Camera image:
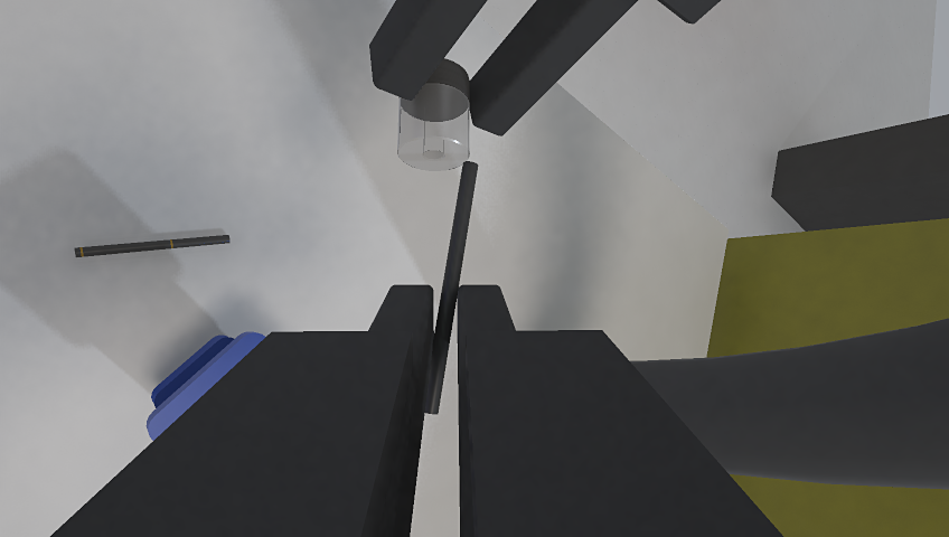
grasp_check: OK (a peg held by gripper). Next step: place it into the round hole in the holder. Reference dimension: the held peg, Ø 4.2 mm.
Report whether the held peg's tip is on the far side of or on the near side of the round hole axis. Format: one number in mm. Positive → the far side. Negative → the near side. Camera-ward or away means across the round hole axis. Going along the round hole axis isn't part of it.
0
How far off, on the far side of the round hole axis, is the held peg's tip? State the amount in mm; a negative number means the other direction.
0
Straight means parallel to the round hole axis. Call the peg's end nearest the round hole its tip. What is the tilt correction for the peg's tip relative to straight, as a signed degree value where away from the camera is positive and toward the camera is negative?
+5°
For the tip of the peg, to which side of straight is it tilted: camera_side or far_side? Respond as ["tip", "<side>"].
["tip", "camera_side"]
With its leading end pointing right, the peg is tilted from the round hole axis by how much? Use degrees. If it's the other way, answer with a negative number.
9
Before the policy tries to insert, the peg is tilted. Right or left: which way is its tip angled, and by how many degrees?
Right, 9 degrees
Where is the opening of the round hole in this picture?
[433, 155]
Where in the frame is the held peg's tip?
[470, 164]
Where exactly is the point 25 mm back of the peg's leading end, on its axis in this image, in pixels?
[455, 254]
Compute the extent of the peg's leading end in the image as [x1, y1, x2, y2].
[462, 161, 478, 167]
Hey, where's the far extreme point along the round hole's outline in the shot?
[434, 160]
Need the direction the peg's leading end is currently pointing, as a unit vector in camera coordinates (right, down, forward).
[0.15, -0.97, 0.18]
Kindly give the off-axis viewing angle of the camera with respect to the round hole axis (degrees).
63
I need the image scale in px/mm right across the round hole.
3.7
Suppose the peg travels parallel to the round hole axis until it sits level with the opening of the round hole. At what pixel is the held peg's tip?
[470, 157]
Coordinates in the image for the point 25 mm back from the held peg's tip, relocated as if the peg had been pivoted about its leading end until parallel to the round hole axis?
[471, 253]
